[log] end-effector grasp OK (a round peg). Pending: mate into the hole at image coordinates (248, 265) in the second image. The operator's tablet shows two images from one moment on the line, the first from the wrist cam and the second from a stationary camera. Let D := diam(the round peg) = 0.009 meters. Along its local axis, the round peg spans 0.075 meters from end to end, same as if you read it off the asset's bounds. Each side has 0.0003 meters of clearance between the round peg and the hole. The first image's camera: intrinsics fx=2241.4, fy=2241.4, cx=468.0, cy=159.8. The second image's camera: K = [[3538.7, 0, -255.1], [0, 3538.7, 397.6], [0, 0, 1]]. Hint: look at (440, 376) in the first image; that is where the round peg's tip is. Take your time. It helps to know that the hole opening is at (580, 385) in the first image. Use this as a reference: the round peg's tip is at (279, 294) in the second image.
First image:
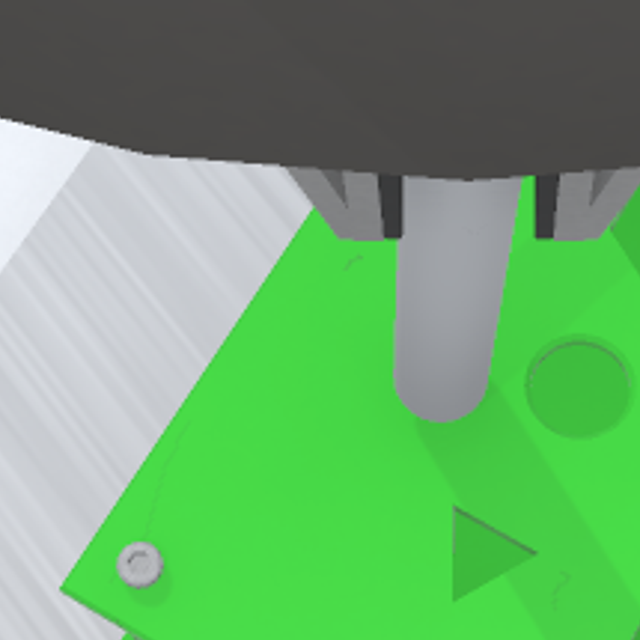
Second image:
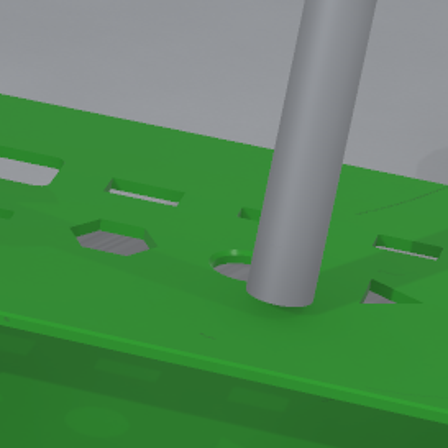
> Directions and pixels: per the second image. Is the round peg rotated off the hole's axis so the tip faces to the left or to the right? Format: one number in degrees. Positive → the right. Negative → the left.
-2.1
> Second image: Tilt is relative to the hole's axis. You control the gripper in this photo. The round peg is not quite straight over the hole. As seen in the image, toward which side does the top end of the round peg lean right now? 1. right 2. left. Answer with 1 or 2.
1
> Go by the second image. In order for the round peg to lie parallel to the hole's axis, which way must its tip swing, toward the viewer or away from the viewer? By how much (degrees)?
Away, 3.9 deg
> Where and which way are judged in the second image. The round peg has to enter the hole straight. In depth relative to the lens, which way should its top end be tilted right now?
Toward the lens
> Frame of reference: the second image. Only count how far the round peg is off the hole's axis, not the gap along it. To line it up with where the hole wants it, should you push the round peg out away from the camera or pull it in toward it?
Push out
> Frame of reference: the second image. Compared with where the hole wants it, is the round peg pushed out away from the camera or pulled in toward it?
Pulled in
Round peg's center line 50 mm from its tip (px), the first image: (459, 186)
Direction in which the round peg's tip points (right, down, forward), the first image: [-0.04, 0.37, 0.93]
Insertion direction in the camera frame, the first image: [0.01, 0.43, 0.90]
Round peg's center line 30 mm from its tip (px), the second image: (324, 79)
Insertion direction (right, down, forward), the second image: [-0.09, 0.89, 0.44]
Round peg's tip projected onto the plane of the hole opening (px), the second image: (277, 307)
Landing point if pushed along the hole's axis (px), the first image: (441, 383)
